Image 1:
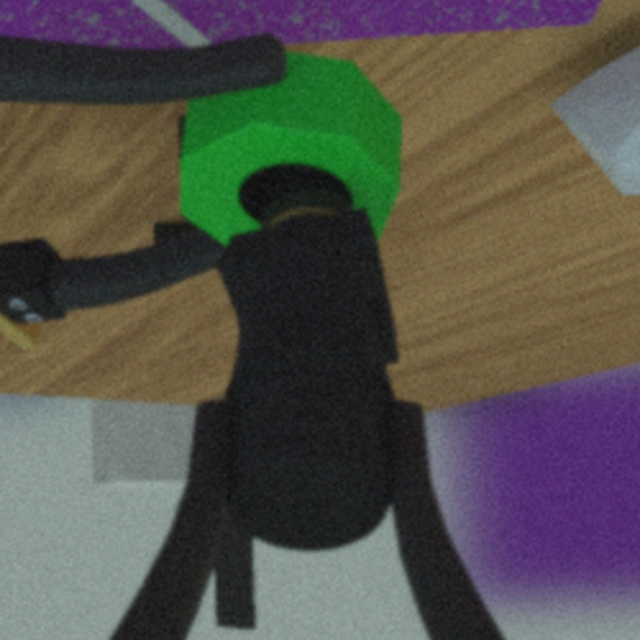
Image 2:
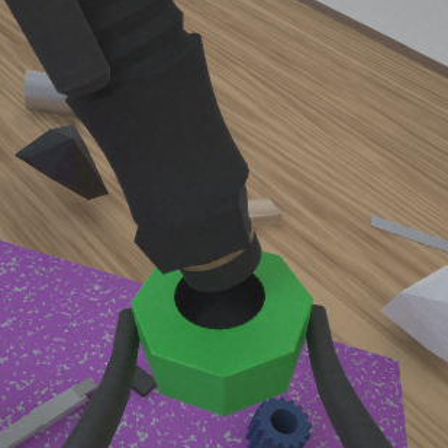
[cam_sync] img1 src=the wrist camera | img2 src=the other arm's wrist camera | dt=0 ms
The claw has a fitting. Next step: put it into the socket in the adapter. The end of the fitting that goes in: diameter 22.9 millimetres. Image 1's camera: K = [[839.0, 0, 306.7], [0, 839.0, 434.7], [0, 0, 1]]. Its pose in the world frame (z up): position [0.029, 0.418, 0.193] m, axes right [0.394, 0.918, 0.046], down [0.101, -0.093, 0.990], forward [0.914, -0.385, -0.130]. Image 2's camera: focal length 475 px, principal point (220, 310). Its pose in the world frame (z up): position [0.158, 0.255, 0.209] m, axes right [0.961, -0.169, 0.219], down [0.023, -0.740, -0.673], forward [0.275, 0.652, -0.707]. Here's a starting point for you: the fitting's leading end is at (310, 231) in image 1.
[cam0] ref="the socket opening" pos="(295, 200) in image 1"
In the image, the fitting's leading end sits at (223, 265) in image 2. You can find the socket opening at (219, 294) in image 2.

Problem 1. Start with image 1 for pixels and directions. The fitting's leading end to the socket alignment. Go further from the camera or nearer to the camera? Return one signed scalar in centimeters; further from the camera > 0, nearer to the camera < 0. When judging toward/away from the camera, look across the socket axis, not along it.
-0.03
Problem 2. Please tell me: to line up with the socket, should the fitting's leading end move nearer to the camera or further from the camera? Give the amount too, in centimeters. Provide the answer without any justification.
Nearer, 0.03 cm
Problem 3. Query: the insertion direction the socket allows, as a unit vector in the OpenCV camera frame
[0.05, -0.94, 0.34]
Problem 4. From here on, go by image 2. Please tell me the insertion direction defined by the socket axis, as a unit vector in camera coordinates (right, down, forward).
[0.02, 0.66, 0.75]
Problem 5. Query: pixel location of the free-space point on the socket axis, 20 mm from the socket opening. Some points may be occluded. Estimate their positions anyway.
(218, 240)
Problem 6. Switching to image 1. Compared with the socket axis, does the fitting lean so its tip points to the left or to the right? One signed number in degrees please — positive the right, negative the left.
-1.4
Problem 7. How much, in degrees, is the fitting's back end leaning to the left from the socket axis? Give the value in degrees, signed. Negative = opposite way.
-1.4
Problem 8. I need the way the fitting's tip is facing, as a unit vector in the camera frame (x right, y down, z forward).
[0.01, -0.75, 0.66]
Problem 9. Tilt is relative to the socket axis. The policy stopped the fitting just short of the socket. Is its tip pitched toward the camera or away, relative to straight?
Its tip is pitched away from the camera.
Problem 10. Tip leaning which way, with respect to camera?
Away from the camera.
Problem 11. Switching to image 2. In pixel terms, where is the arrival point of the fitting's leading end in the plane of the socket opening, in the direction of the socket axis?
(224, 284)
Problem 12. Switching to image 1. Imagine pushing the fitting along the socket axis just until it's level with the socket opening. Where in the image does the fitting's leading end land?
(312, 202)
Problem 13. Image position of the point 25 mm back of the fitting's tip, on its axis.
(310, 304)
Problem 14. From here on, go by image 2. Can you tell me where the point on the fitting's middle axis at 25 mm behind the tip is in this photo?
(188, 188)
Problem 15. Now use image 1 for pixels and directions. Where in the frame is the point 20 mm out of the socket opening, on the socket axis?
(290, 277)
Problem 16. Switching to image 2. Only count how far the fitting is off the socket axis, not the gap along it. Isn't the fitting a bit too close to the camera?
No
